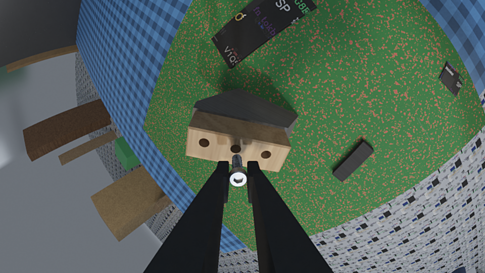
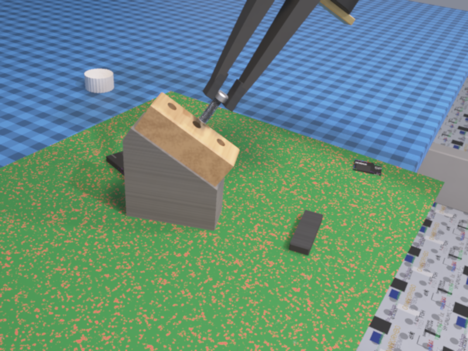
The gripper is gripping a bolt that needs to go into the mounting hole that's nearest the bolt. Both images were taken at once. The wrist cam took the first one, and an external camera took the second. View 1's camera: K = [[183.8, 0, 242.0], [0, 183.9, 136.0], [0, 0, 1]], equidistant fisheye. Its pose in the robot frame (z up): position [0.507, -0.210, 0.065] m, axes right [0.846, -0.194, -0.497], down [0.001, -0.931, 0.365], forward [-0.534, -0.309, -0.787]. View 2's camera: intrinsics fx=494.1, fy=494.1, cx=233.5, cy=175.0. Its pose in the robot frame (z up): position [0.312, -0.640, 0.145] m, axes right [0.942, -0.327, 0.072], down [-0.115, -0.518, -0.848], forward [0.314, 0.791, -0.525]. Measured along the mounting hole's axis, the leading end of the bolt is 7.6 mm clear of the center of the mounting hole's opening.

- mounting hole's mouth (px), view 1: x=235, y=149
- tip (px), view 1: x=236, y=158
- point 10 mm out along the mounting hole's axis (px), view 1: x=235, y=156
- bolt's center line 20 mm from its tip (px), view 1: x=237, y=171
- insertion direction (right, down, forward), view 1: [-0.02, -0.55, 0.83]
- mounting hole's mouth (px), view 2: x=196, y=124
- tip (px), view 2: x=202, y=121
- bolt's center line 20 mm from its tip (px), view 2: x=215, y=102
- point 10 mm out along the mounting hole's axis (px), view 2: x=203, y=116
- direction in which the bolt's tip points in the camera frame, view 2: [-0.60, 0.74, 0.31]
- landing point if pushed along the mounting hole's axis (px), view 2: x=197, y=127
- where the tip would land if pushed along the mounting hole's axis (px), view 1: x=236, y=152

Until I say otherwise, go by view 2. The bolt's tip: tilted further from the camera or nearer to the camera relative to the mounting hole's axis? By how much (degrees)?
nearer, 13°

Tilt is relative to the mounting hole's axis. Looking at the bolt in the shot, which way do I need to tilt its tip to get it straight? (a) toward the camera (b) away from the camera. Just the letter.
b

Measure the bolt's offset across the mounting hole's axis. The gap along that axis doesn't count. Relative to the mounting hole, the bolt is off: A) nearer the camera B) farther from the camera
A
